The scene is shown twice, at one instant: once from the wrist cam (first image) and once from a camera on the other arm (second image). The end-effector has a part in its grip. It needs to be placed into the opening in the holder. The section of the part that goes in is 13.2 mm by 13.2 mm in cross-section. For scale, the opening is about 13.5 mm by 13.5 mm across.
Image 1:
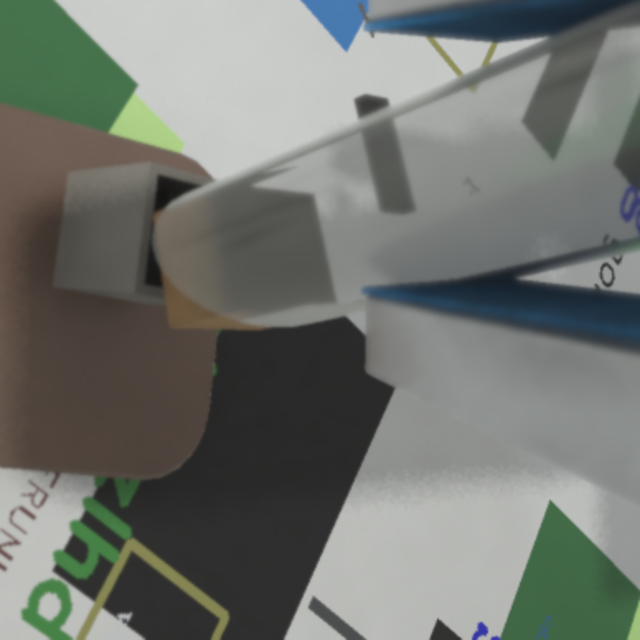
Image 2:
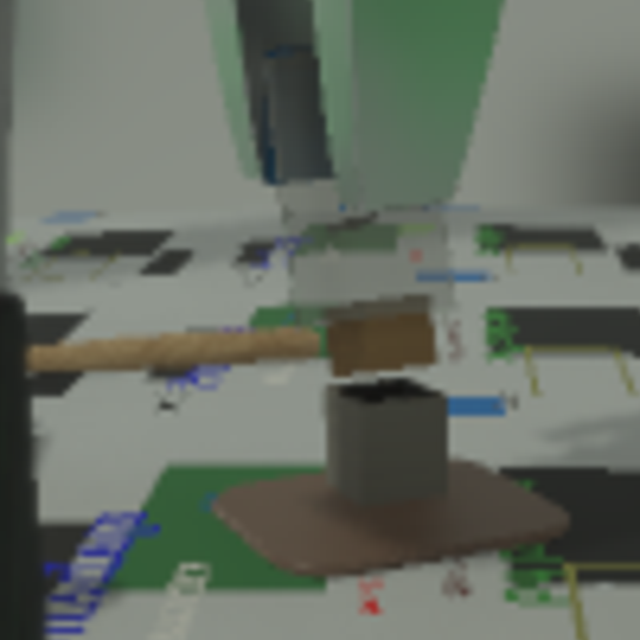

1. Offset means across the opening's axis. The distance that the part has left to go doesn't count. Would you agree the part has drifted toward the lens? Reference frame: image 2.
Yes

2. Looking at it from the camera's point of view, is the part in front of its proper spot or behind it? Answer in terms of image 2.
front

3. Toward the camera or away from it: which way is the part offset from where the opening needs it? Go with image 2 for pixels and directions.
Toward

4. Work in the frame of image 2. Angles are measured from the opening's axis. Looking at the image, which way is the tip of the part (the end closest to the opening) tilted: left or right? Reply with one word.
right

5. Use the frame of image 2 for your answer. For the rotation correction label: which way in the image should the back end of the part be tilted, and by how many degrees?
Right, 6°

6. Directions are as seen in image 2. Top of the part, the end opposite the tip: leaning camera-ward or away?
Away

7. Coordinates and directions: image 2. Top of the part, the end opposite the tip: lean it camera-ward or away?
Camera-ward

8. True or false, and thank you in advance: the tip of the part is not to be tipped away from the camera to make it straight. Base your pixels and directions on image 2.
False
